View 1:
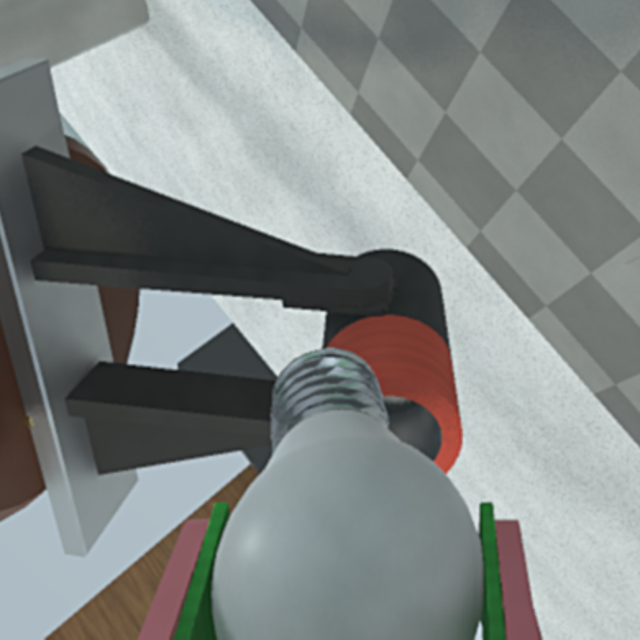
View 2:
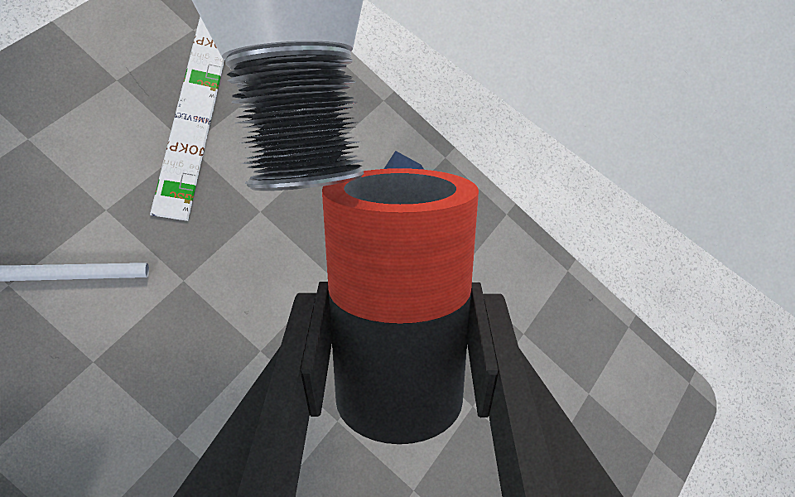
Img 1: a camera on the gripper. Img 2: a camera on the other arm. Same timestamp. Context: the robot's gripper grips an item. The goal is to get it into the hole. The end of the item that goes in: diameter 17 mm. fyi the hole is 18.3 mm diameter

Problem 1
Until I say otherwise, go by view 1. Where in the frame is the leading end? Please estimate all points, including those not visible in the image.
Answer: (325, 393)
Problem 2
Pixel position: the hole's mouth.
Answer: (388, 440)
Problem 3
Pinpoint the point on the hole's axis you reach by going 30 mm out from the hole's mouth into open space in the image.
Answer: (390, 605)
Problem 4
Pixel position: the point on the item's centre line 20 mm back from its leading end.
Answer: (337, 479)
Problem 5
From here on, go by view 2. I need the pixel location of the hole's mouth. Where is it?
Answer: (400, 187)
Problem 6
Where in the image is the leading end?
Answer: (307, 182)
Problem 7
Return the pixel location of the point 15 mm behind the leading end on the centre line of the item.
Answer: (291, 69)
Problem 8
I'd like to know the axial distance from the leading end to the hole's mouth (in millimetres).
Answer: 3.3
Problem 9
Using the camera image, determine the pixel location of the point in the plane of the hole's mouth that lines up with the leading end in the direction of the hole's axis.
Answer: (308, 204)
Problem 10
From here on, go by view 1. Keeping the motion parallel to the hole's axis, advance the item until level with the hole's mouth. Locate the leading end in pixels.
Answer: (326, 379)
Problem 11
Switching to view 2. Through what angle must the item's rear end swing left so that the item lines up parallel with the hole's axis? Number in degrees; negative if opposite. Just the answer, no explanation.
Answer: -4
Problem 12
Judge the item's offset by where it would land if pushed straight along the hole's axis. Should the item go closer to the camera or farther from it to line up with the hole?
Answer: Farther
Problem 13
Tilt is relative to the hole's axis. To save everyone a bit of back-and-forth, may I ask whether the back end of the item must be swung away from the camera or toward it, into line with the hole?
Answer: Toward
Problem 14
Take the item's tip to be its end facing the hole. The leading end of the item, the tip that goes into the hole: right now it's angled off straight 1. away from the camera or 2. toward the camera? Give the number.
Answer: 2
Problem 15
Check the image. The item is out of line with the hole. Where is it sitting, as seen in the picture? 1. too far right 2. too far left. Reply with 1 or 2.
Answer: 2
